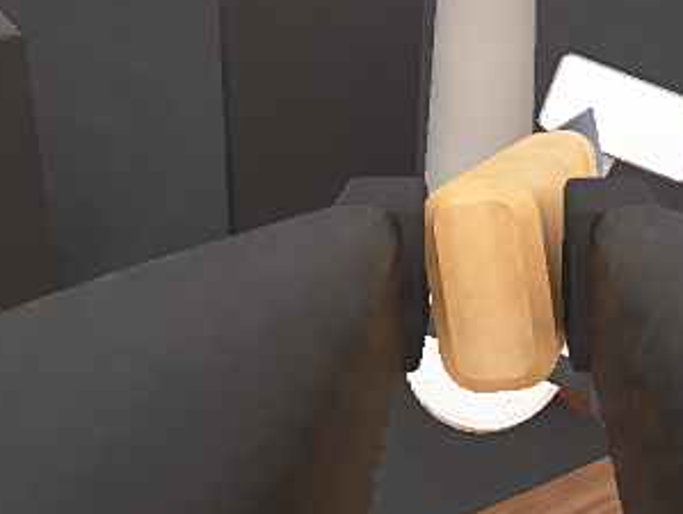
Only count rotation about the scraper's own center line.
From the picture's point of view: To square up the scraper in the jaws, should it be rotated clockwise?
yes
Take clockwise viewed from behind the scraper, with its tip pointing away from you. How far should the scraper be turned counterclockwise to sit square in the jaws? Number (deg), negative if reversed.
-8
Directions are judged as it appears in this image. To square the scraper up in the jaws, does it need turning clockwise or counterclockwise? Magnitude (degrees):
clockwise, 8°
